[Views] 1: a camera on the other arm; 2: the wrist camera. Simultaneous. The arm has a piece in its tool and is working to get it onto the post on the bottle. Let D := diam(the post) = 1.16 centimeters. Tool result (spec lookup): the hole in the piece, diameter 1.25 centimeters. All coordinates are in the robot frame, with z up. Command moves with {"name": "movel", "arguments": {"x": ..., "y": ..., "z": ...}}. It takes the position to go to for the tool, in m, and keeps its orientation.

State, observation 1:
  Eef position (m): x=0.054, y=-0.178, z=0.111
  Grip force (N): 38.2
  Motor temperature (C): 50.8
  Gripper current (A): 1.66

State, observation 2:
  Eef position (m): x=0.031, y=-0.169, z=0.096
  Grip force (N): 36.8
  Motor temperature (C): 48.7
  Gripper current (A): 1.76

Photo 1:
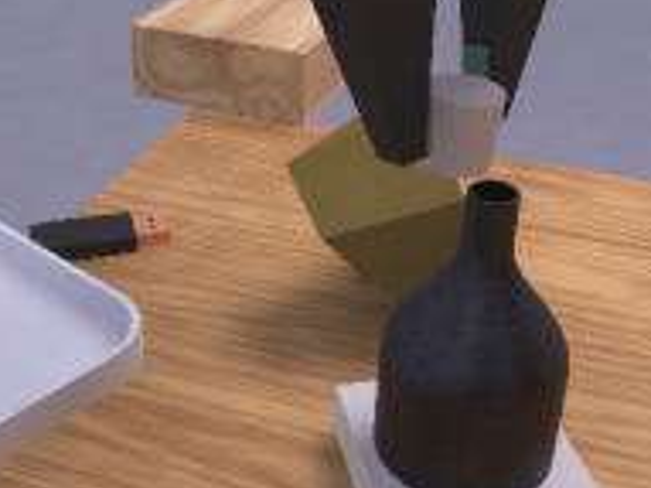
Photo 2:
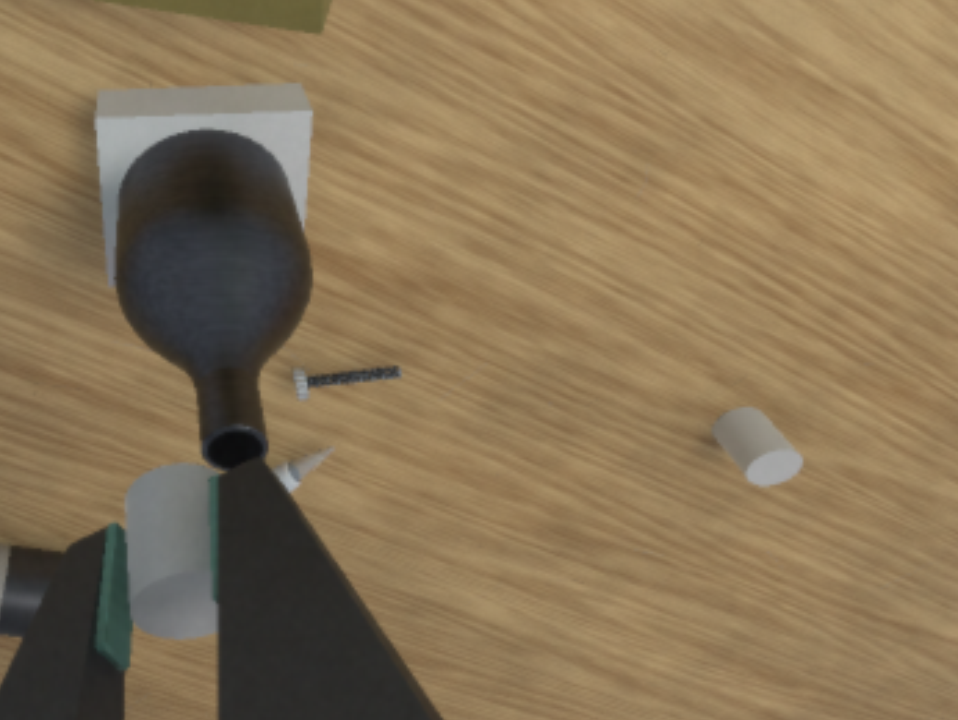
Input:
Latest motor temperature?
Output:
48.7 C
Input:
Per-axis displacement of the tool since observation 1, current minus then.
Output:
x=-0.023, y=0.009, z=-0.015
